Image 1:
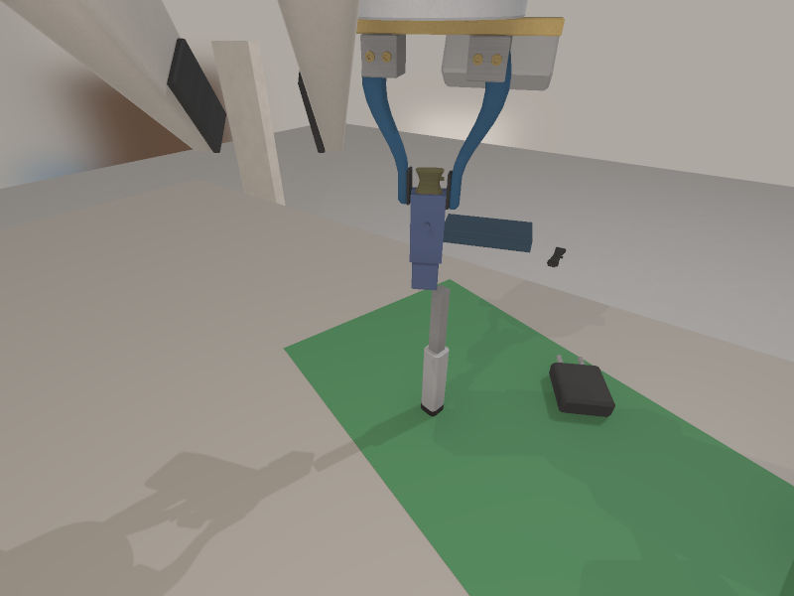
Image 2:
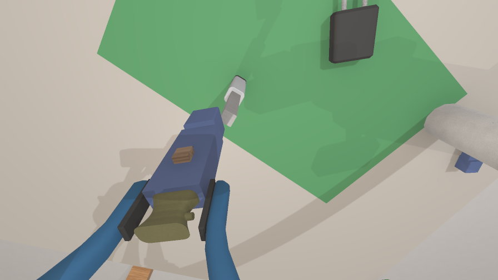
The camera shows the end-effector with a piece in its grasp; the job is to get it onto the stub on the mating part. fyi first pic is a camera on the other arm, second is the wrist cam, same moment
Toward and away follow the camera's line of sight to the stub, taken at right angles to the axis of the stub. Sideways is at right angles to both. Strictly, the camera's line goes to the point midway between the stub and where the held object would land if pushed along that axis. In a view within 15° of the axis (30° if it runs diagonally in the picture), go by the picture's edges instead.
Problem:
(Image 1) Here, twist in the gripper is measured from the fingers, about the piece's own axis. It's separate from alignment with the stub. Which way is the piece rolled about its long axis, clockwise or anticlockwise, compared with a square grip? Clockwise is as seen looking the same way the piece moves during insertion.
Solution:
Anticlockwise
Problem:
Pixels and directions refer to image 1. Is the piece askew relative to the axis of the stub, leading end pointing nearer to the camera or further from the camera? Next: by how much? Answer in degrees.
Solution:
Further, 4°
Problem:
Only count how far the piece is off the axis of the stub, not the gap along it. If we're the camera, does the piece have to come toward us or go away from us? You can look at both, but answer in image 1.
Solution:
toward us
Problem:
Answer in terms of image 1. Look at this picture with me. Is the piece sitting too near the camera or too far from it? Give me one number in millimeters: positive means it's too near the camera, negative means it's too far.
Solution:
-2 mm
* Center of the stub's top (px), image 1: (441, 289)
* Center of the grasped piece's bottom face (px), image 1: (424, 282)
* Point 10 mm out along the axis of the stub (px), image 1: (442, 276)
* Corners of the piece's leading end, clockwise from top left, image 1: (413, 274), (437, 276), (436, 290), (411, 289)
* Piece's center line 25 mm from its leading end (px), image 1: (426, 249)
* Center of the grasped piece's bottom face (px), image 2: (209, 120)
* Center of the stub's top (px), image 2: (227, 118)
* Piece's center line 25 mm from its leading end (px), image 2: (200, 141)
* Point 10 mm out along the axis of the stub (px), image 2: (225, 124)
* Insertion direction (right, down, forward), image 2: [0.01, -0.46, 0.89]
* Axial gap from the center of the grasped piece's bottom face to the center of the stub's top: 3 mm
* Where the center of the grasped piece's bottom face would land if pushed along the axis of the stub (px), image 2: (210, 118)
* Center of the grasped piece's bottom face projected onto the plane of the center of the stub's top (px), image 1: (424, 287)
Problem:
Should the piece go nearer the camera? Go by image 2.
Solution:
Yes
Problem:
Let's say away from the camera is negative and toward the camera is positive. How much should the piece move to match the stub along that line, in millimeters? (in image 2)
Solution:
+5 mm
